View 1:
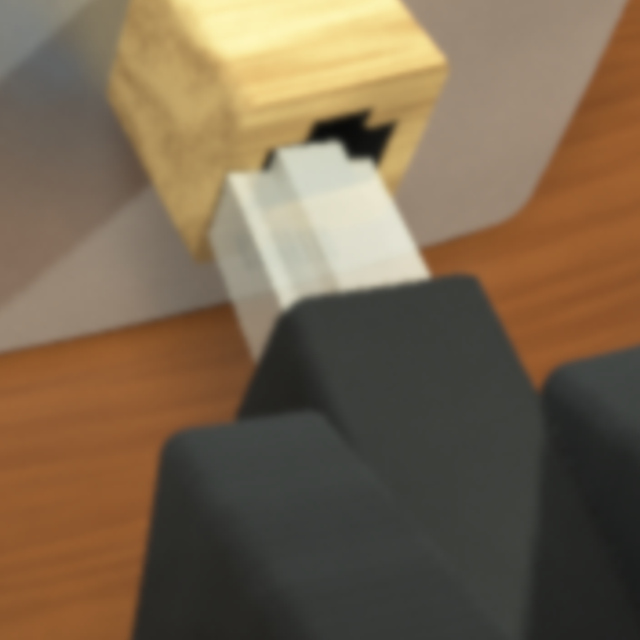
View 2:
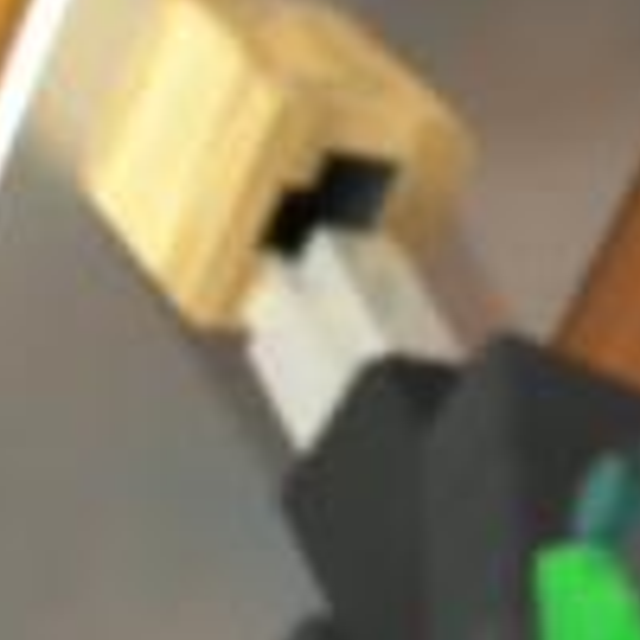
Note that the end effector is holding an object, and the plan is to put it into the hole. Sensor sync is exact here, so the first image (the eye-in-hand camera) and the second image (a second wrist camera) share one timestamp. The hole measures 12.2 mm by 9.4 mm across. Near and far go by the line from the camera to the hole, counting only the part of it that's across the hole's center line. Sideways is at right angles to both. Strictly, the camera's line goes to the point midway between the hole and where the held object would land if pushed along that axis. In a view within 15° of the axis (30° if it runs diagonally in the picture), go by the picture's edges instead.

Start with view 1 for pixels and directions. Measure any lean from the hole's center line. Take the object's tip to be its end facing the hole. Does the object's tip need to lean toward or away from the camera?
It needs to lean toward the camera.
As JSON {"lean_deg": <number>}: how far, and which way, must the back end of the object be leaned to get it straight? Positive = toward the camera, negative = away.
{"lean_deg": -8}
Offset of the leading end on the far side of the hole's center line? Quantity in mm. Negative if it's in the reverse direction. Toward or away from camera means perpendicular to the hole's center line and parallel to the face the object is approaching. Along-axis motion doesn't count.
-3
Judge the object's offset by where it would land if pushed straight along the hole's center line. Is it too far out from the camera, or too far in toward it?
Too far in toward the camera, 3 mm.
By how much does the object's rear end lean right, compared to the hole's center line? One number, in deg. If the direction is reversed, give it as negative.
-5
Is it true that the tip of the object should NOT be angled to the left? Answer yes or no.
no
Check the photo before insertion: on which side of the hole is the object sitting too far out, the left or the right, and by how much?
The left, 3 mm
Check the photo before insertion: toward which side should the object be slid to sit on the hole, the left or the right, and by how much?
The right, 3 mm
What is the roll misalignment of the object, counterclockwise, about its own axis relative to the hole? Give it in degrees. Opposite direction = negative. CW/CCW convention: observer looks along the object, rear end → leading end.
0
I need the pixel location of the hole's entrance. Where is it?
[322, 166]
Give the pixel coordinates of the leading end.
[288, 196]
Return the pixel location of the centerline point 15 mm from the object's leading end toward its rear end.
[354, 347]
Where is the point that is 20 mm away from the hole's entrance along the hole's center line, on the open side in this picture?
[446, 363]
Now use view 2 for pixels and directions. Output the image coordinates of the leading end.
[320, 292]
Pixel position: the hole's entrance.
[332, 226]
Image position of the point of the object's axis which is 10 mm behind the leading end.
[370, 386]
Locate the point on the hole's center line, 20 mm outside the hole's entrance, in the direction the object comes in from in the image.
[471, 381]
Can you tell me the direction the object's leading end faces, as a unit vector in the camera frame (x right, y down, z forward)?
[-0.37, -0.73, 0.58]
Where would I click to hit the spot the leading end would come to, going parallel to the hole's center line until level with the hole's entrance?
[306, 276]
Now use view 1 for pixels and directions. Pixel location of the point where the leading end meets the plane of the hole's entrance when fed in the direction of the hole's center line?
[275, 175]
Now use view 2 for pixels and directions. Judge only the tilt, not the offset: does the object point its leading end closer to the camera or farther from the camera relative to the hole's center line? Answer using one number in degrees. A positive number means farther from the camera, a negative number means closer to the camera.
-2
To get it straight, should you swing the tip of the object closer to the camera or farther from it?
farther
